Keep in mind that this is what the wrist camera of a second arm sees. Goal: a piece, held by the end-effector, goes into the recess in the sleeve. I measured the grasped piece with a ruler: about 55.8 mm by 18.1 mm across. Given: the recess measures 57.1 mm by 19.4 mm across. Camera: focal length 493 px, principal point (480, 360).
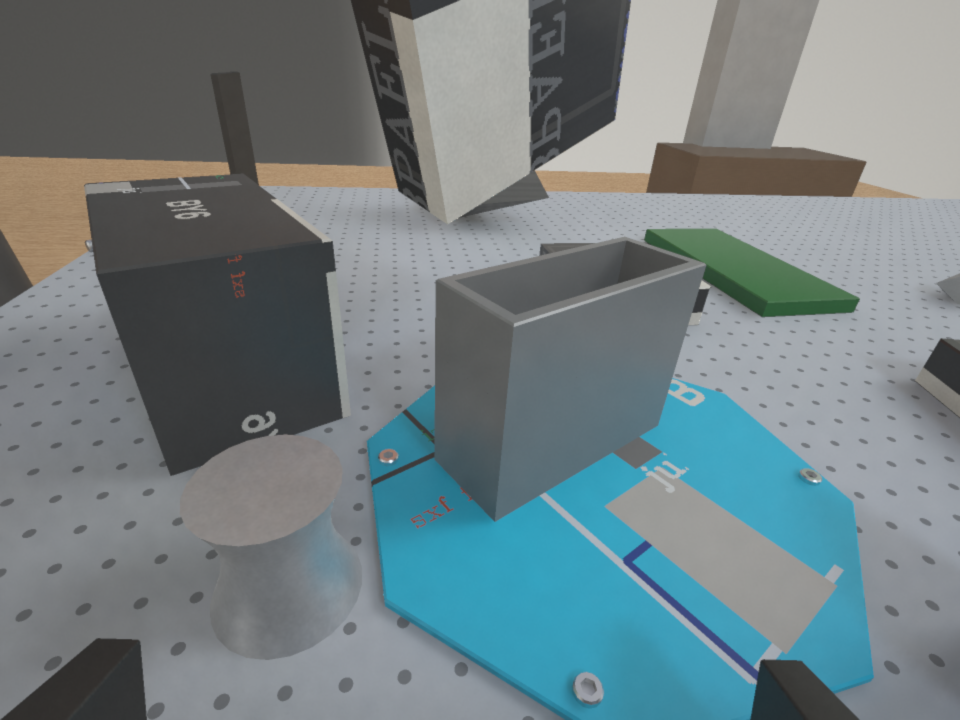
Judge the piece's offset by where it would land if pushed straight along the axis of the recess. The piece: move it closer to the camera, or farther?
Closer
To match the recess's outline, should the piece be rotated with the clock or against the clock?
with
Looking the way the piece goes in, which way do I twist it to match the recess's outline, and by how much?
Clockwise, 4°
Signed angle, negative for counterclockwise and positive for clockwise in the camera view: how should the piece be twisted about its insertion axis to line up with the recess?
4°
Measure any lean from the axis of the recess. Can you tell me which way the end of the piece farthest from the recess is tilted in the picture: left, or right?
Left
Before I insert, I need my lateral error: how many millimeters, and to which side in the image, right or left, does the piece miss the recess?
19.5 mm, left
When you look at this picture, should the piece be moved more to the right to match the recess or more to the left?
right
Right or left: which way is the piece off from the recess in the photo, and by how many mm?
Left, 19.5 mm
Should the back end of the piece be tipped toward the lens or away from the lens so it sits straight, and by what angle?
Away from the lens, 23°
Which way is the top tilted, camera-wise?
Toward the camera.
